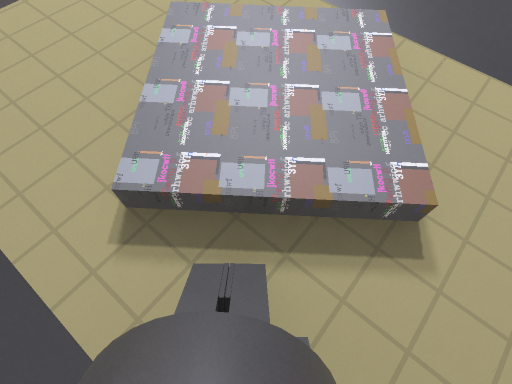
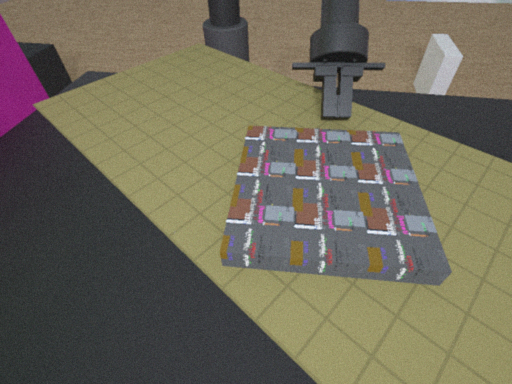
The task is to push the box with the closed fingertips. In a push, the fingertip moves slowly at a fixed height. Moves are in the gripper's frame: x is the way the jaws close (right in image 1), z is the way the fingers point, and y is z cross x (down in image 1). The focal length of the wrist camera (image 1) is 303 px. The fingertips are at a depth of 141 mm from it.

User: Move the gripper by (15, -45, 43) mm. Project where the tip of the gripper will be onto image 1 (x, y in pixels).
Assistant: (260, 169)

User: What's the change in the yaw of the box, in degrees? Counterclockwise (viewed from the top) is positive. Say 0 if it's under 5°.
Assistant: 0
